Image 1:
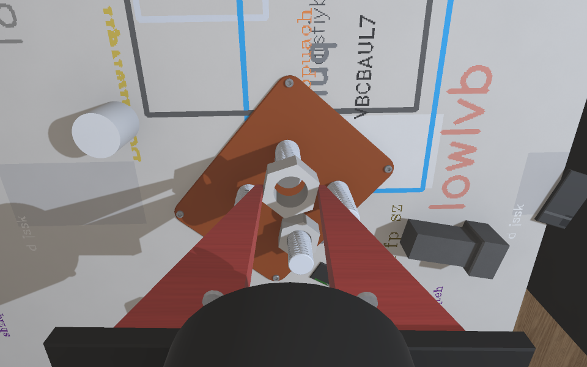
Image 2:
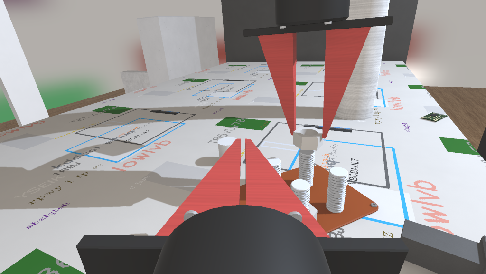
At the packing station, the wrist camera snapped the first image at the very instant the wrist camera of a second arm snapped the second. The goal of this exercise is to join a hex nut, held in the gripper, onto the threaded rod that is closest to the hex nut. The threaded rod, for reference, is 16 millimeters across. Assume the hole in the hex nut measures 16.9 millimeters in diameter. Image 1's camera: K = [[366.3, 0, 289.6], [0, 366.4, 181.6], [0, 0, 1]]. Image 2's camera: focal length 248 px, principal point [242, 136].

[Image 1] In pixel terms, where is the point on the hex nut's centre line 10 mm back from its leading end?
[290, 189]

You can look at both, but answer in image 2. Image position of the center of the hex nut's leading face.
[307, 144]

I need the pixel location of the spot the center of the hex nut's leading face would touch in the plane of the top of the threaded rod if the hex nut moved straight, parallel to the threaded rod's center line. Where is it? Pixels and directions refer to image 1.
[288, 175]

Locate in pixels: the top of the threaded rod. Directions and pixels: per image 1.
[288, 175]

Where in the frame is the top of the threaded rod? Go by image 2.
[307, 151]

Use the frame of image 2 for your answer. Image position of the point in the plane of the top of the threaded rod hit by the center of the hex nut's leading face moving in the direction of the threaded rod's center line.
[307, 151]

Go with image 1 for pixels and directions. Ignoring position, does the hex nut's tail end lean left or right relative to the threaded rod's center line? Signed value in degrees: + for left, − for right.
-2

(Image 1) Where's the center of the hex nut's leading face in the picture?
[289, 181]

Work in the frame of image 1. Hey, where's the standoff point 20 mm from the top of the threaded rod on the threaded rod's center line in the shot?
[289, 192]

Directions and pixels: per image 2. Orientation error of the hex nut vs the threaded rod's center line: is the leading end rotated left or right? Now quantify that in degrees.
Left, 2°
